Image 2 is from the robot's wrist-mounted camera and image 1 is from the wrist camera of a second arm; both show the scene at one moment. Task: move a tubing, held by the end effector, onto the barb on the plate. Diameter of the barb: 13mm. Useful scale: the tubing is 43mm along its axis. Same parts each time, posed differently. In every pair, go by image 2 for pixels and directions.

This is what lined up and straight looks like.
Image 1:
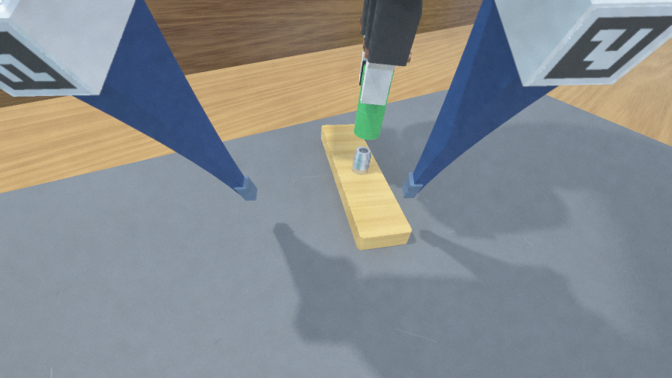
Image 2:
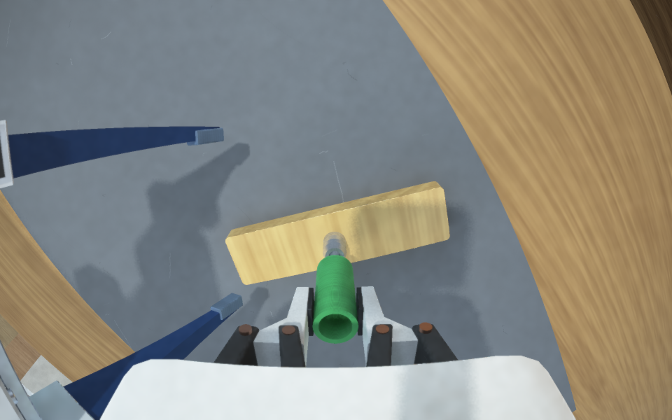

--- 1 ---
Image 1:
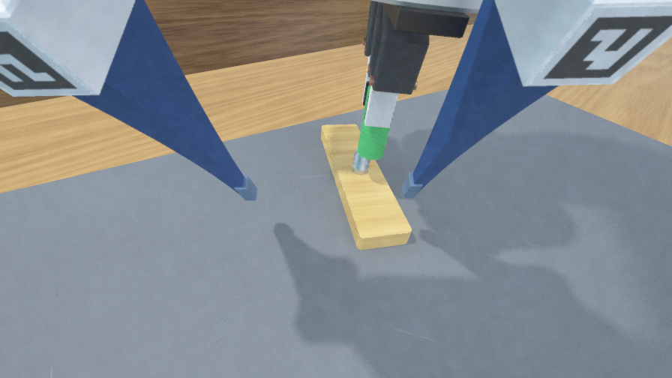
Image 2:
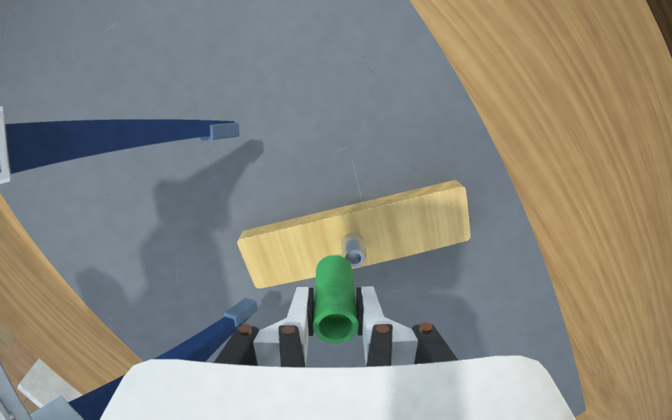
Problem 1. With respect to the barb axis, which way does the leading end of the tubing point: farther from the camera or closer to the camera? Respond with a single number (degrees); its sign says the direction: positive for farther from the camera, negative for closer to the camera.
0.0
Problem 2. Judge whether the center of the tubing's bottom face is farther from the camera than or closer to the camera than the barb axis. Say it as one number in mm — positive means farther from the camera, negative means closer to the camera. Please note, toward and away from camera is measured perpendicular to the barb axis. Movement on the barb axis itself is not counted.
+2.5
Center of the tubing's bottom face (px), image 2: x=333, y=270

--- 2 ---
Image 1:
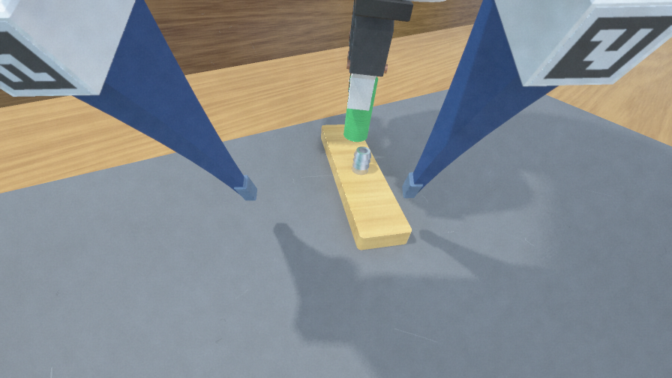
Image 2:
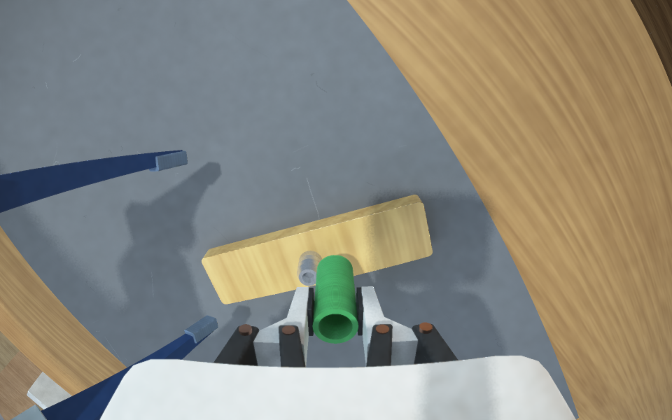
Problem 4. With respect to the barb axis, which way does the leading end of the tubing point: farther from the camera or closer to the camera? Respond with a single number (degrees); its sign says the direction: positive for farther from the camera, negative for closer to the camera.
+0.1
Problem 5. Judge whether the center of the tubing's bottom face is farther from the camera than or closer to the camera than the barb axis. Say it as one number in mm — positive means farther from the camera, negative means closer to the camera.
-7.5
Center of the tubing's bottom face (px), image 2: x=334, y=270

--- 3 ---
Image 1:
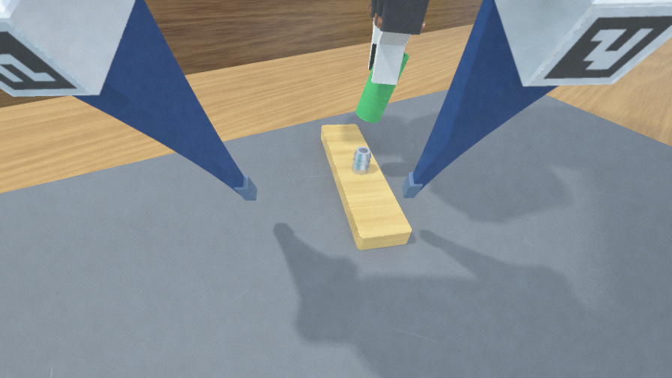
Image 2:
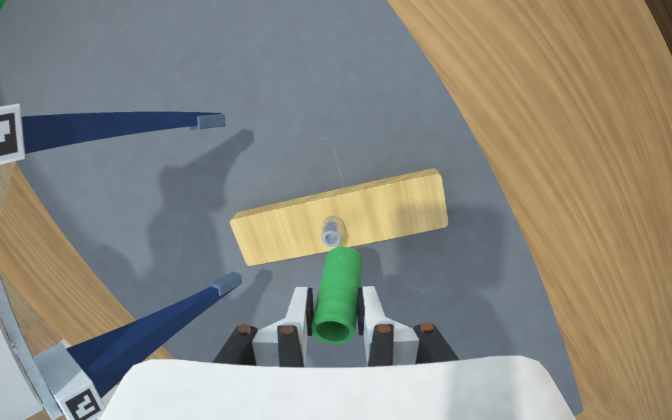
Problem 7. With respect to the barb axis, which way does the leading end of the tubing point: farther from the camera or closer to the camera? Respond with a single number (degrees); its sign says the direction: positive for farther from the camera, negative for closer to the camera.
-11.7
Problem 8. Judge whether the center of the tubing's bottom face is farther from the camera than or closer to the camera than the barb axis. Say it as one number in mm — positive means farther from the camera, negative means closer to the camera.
-1.5
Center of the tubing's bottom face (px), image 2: x=344, y=260

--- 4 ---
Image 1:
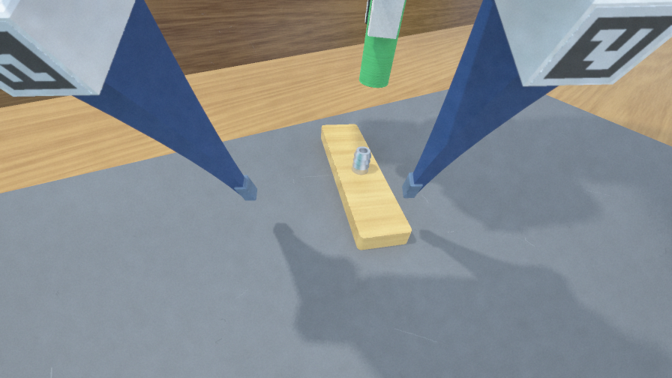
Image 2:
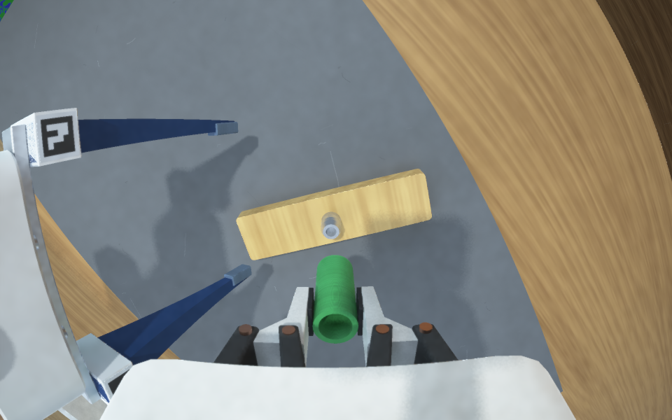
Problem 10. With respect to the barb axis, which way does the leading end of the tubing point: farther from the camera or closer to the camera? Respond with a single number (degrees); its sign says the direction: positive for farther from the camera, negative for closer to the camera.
0.0
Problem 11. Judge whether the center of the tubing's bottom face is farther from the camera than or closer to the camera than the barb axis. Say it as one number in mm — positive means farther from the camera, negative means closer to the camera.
-1.4
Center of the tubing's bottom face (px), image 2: x=334, y=270

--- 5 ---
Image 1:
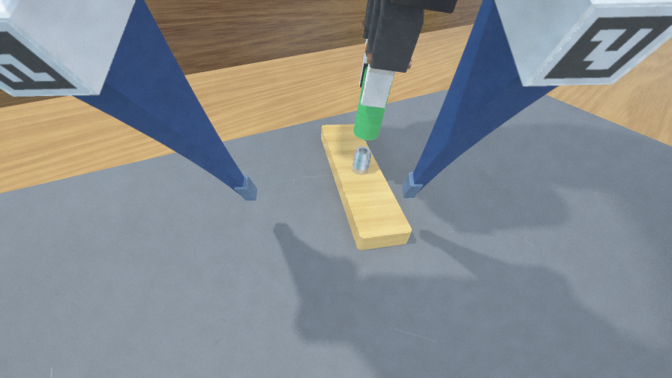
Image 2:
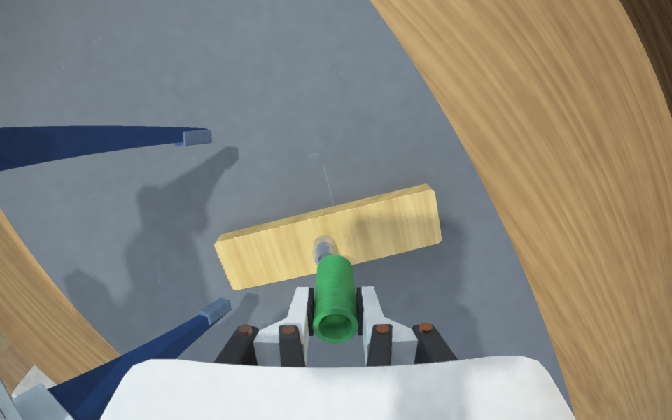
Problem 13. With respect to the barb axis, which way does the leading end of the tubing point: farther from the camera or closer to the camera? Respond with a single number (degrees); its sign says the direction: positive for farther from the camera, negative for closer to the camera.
-1.8
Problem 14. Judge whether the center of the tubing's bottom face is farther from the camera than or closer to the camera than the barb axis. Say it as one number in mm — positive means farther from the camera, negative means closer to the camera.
+0.1
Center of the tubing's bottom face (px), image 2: x=334, y=270
